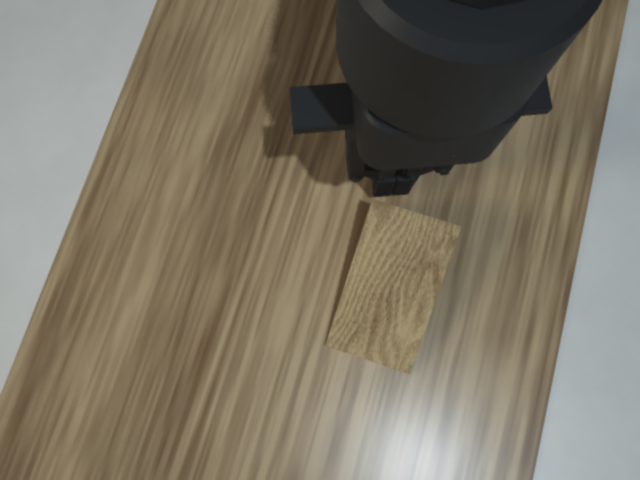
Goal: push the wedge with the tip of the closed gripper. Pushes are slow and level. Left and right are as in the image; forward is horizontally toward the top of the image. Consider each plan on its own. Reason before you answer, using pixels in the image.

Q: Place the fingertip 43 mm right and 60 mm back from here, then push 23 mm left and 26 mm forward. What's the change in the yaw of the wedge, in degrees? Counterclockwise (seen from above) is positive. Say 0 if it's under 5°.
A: Center of mass: [396, 270]
Path: [473, 288] to [429, 241]
Looking along the push, its line passes 24 mm right of the center of mass.
Pushing on the right turns it counterclockwise.
Answer: 28

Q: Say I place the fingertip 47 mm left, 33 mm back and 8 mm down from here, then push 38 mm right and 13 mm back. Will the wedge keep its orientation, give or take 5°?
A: Center of mass: [396, 270]
Path: [306, 242] to [373, 264]
The line of the push goes through the center of mass.
That leaves almost no lever to turn it.
Answer: Yes
